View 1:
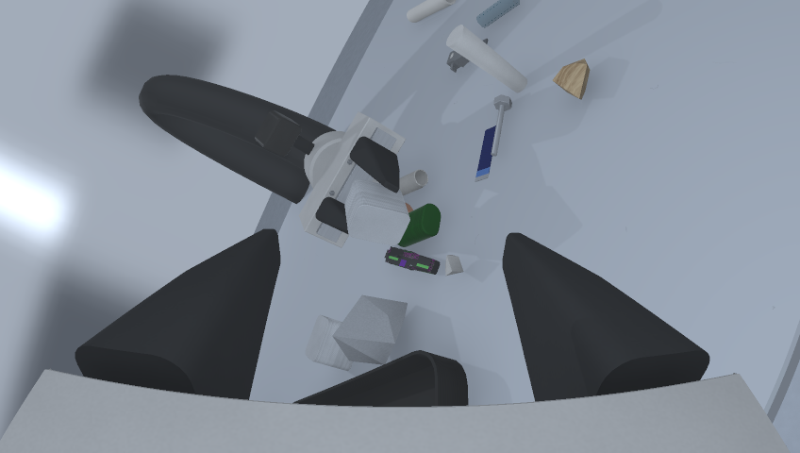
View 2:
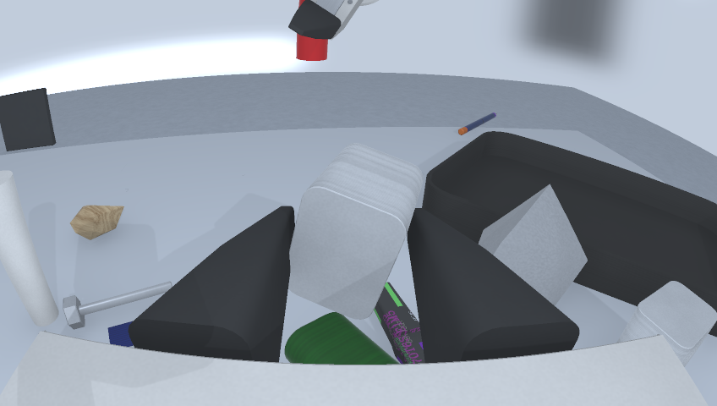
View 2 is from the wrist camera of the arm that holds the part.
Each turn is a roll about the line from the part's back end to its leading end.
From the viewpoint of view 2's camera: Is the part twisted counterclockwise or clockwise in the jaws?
clockwise

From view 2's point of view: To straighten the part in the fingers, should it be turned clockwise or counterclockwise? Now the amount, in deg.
counterclockwise, 14.4°
